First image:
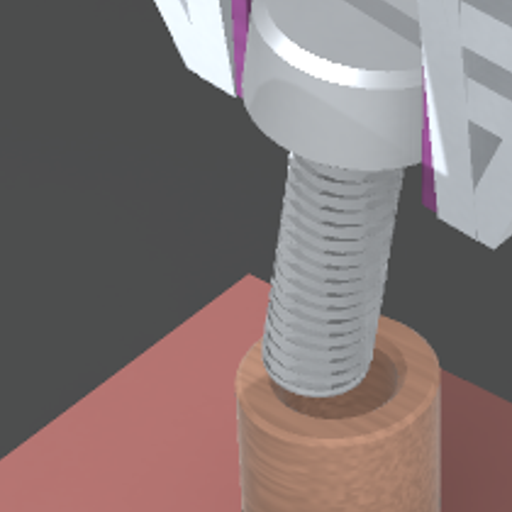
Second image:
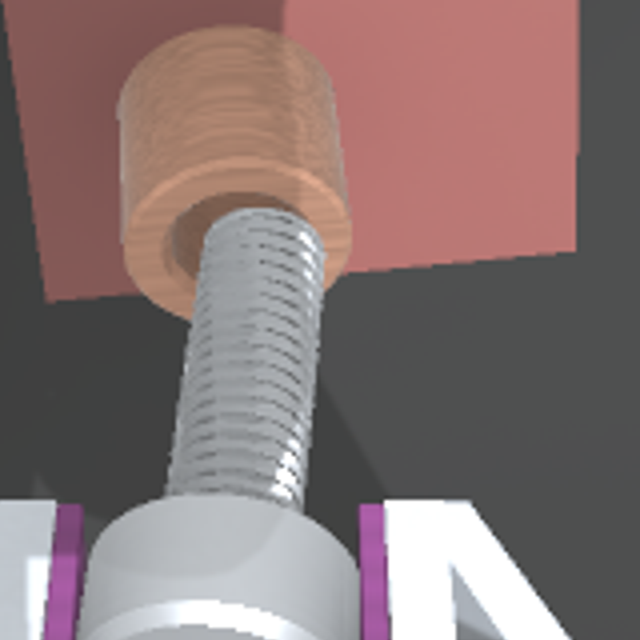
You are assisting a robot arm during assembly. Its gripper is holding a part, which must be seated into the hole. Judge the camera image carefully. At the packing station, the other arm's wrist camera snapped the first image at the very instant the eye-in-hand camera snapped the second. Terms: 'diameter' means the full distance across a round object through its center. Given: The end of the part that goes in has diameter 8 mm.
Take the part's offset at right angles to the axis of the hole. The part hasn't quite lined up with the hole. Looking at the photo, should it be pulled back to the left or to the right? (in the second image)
It should be pulled back to the left.
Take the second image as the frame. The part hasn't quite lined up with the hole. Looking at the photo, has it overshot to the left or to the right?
It has overshot to the right.
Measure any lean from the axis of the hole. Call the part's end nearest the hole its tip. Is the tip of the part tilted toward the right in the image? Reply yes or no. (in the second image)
yes
